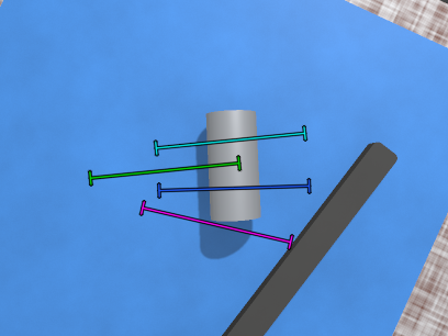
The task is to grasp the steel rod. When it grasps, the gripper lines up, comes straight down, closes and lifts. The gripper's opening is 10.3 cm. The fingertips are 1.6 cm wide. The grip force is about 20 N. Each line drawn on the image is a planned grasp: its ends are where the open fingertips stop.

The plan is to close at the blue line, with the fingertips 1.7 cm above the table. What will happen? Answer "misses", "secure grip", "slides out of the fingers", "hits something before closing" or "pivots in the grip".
secure grip
